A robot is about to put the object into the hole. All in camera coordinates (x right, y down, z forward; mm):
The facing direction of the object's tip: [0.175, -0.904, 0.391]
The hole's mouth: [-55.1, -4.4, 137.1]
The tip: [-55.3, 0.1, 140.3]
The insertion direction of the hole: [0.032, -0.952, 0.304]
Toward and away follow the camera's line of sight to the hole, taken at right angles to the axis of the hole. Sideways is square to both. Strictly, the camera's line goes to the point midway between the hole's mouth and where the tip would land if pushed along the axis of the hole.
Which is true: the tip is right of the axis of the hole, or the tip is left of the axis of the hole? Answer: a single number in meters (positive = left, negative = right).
-0.002
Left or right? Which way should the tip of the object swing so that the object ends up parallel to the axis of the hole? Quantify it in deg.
10° left
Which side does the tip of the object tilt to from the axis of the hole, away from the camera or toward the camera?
away
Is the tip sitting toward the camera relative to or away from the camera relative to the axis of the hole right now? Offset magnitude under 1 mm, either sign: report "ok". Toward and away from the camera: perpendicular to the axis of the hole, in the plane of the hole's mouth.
away
